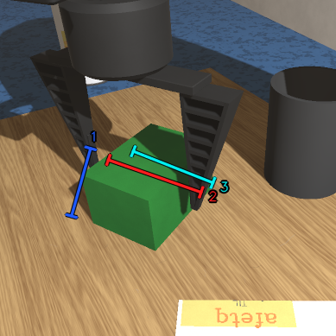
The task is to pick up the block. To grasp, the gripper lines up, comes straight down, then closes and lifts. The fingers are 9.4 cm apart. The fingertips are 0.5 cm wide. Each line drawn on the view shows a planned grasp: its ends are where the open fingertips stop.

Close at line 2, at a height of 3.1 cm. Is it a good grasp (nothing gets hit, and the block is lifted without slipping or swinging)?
Yes.
